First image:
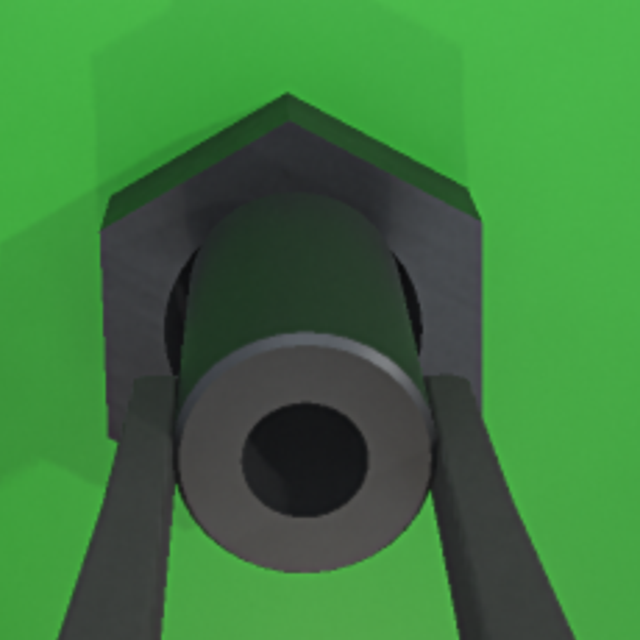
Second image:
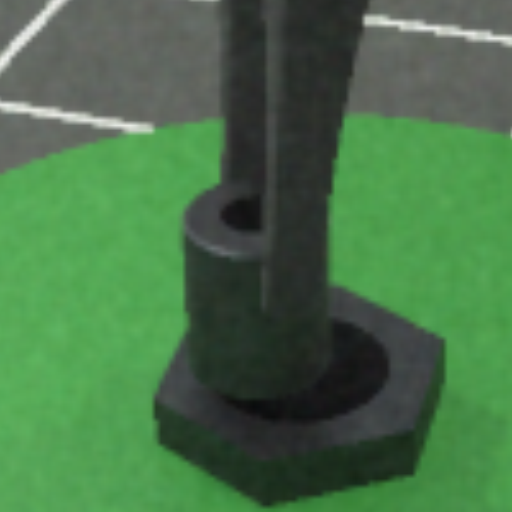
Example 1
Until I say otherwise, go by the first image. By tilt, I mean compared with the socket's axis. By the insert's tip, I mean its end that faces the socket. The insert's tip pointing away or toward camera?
toward
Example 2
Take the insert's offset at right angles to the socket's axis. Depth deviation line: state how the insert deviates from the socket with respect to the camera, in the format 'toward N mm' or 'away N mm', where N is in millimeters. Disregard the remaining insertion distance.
toward 4.9 mm
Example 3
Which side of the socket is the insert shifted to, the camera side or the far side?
The camera side, 4.9 mm.
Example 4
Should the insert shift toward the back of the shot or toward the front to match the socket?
Toward the back
